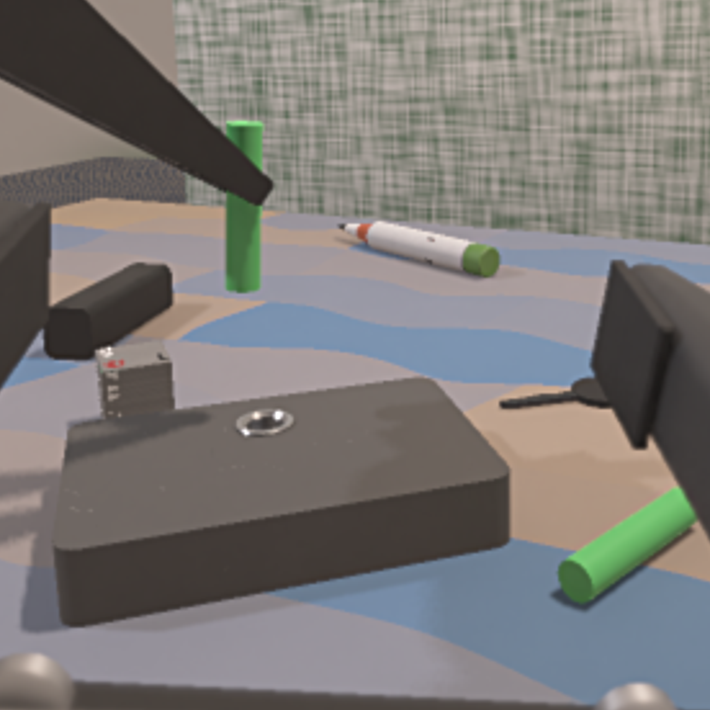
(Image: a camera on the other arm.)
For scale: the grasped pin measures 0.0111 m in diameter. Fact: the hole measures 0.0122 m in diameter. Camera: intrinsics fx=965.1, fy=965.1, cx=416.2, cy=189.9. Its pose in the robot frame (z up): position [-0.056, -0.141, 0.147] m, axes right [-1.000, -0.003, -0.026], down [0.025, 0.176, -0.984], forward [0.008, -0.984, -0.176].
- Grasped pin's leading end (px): (242, 287)
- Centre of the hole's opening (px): (264, 420)
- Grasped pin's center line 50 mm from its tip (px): (244, 130)
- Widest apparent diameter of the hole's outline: 39 px
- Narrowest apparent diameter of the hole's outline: 15 px
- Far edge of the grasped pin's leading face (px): (242, 283)
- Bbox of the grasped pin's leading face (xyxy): [225, 283, 260, 292]
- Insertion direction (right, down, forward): [0.03, 0.98, 0.18]
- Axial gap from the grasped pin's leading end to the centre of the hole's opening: 42 mm
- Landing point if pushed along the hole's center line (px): (250, 413)
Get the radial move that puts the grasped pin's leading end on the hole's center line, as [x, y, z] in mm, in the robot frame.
[-5.5, 6.2, 0.0]
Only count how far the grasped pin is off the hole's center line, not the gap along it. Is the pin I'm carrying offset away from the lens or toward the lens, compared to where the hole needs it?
It's offset away from the lens.
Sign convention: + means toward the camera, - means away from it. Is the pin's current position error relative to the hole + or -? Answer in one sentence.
The error is -.
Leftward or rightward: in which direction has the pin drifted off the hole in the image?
Leftward
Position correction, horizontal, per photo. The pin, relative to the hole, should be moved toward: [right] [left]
Right
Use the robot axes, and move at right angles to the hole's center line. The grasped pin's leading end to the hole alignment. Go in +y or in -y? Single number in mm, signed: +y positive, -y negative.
6
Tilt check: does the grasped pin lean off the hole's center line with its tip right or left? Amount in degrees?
Left, 4°
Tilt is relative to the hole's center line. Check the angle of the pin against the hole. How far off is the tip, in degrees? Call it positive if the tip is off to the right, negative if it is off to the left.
-4°
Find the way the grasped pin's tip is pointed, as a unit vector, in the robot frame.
[0.07, 0.01, -1.00]
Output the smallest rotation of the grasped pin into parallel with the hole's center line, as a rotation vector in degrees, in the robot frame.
[0, 4, 0]
